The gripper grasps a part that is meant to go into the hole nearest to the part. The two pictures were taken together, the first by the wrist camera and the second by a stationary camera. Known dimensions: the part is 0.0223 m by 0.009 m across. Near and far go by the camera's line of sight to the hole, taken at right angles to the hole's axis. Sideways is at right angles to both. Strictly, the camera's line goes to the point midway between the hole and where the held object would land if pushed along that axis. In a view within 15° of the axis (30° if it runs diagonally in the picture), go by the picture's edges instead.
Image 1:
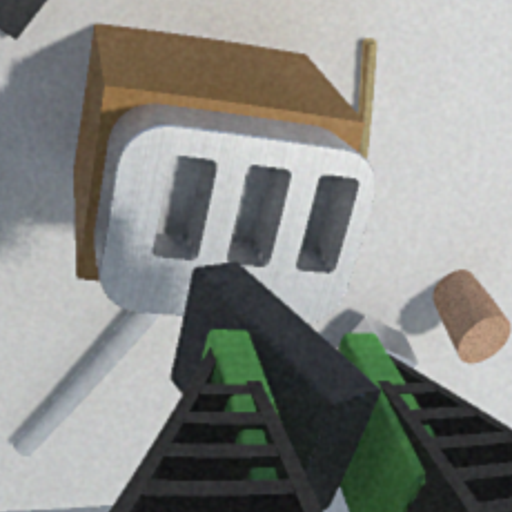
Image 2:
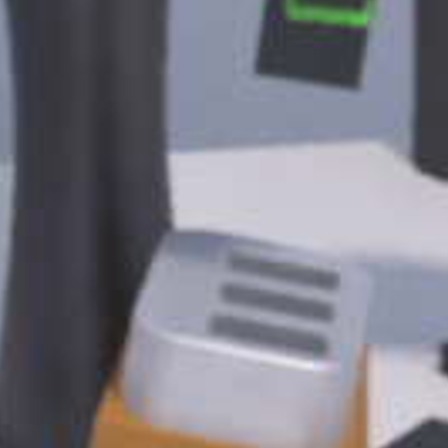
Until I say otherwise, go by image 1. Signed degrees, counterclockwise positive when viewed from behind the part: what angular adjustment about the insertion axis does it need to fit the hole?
-3

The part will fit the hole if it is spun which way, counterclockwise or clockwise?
clockwise

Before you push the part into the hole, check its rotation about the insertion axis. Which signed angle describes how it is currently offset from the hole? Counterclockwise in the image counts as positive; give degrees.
+3°

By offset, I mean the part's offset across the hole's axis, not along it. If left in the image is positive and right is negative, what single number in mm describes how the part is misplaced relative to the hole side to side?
+5.1 mm

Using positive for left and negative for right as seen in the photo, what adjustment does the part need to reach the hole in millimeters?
-5.1 mm

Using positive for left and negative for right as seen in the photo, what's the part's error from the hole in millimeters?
+5.1 mm

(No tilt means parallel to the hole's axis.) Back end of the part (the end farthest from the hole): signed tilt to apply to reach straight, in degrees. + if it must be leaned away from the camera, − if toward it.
-12°

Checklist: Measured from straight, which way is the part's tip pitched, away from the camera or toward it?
The tip is pitched 12° toward the camera.

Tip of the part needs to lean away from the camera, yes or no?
Yes

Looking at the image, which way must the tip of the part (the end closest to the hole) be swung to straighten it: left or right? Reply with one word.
right
